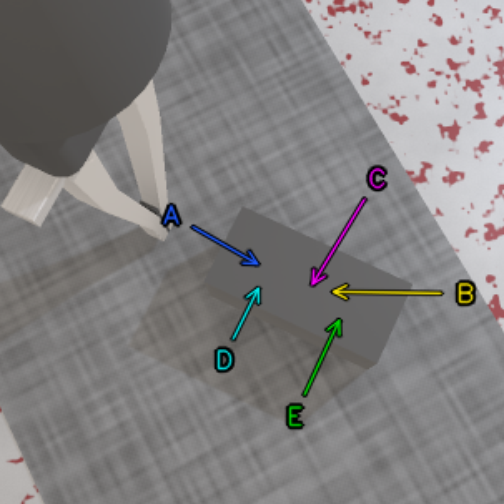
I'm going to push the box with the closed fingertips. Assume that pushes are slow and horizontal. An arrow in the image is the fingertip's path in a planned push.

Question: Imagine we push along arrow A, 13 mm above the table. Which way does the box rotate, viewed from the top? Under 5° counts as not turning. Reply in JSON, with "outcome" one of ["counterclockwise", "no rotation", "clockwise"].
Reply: {"outcome": "no rotation"}
